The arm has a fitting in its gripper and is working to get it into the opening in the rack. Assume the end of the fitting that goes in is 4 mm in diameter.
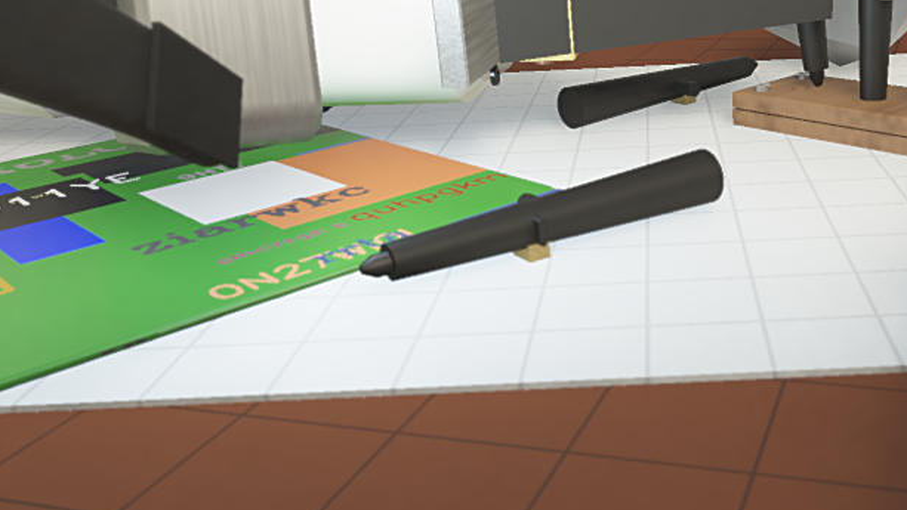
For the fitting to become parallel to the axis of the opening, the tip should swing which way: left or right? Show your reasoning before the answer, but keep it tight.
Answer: Tip at [818, 86]
10 mm back along its center line: [813, 48]
If it were straight, that would be at [818, 47]
The difference has a component of 4.7 px left
At about 3.94 px/mm, that's 4.7 / 3.94 = 1.2 mm
Its rear end leans asin(1.2 / 10) = 7° that way, so its tip points right
Answer: left

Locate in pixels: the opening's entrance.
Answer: [799, 88]

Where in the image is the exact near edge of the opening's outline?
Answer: [799, 90]

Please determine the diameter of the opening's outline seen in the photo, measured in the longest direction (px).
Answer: 17 px

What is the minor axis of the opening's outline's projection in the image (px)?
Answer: 4 px

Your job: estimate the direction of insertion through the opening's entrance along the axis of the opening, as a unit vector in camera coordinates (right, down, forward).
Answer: [0.05, 0.94, 0.34]

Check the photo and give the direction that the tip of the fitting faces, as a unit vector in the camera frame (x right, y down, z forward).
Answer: [0.17, 0.92, 0.36]

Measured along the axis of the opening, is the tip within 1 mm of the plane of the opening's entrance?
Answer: yes

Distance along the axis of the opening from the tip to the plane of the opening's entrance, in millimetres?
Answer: 0.3 mm

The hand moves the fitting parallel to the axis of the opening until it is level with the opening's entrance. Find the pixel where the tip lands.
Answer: [818, 87]

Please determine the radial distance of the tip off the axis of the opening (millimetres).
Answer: 4.9 mm

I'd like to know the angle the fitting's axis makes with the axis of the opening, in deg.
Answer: 7°
